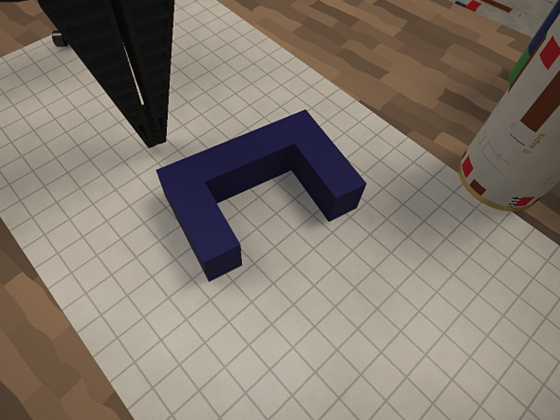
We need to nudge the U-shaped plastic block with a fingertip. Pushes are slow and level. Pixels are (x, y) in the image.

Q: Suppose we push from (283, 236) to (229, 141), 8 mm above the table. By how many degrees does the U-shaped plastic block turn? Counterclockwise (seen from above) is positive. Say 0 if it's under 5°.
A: 0
